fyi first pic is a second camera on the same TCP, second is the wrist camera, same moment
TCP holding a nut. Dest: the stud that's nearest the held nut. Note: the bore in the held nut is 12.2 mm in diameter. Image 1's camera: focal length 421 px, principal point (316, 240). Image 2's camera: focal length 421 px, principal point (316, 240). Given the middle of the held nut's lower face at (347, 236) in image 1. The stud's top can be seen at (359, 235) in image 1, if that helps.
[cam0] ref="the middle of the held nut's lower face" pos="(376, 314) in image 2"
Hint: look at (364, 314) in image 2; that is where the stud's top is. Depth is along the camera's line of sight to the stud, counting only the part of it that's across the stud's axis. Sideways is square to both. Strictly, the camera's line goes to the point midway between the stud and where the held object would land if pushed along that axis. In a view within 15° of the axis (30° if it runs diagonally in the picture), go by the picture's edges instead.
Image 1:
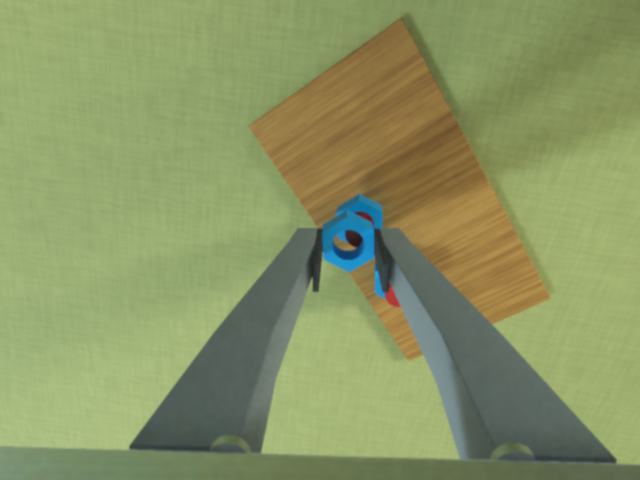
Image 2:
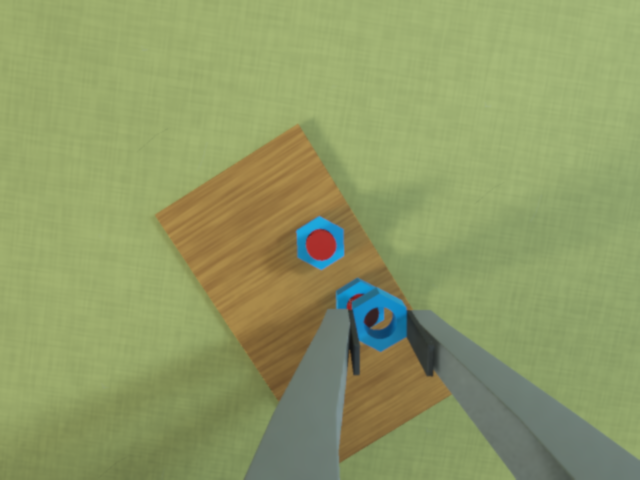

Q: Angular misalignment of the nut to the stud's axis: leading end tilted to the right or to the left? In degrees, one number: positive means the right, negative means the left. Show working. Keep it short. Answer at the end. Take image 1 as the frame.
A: Leading end at (347, 236)
10 mm back along its center line: (348, 245)
If it were straight, that would be at (347, 246)
The difference has a component of 1.3 px to the right
At about 2.66 px/mm, that's 1.3 / 2.66 = 0.5 mm
Its rear end leans asin(0.5 / 10) = 3° that way, so its leading end points to the left
Final answer: -3
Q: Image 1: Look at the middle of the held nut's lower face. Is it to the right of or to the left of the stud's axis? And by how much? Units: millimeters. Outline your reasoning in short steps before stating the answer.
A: Leading end at (347, 236), stud at (359, 235)
Gap along the axis ≈ 0.9 mm
Pushed straight on, it lands at (347, 235)
Its miss has a component of 11.7 px to the left
Scale that way ≈ 2.5 px/mm
Offset = 11.7 / 2.5 = 4.7 mm
Final answer: 4.7 mm left
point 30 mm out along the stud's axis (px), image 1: (359, 268)
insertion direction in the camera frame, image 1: [0.10, -0.38, 0.92]
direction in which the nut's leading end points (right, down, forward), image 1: [0.05, -0.33, 0.94]
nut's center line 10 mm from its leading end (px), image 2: (380, 322)
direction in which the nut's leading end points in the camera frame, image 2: [0.03, -0.13, 0.99]
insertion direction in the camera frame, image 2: [-0.02, -0.08, 1.00]
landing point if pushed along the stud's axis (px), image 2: (376, 314)
